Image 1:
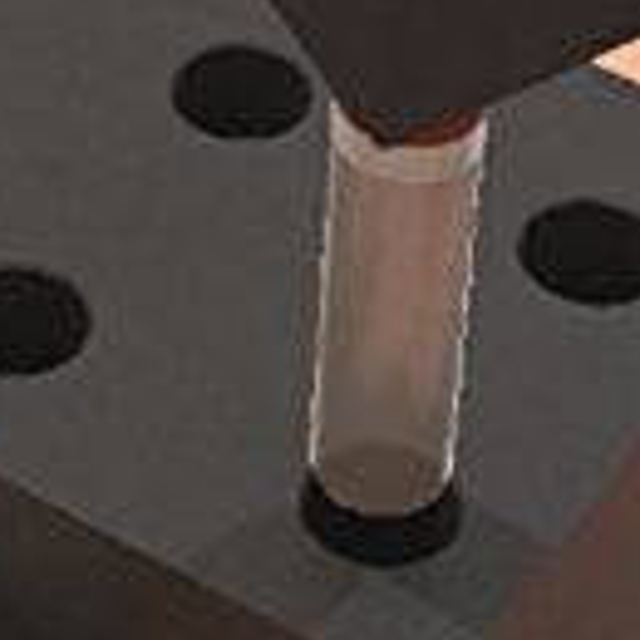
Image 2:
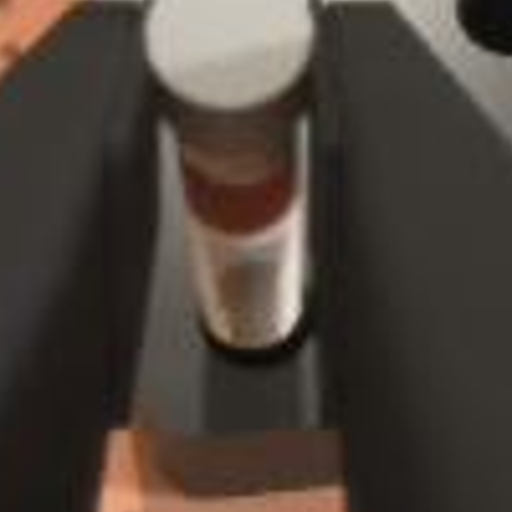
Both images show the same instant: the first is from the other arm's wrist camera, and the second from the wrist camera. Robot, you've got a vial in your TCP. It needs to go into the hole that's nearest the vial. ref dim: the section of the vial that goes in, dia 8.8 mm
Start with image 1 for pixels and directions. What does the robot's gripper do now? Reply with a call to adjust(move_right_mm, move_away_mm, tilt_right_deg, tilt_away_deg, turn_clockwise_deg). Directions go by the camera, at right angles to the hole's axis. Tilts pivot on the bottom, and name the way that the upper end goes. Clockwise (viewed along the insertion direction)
adjust(0.2, 0.3, 0, 0, 0)
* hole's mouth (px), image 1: (380, 503)
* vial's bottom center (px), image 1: (379, 468)
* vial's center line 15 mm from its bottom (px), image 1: (394, 289)
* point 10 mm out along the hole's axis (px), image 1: (389, 387)
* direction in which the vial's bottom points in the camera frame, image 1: [-0.01, 0.85, 0.53]
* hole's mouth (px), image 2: (256, 315)
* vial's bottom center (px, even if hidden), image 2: (251, 304)
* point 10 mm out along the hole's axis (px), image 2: (253, 280)
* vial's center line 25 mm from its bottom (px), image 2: (243, 205)
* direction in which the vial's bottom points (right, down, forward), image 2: [0.02, 0.44, 0.90]
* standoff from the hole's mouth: 3.4 mm
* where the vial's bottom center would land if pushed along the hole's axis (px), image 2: (252, 316)
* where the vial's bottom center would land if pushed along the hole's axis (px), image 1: (377, 506)
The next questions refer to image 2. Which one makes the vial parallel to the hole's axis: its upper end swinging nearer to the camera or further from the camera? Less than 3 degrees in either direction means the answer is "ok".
ok
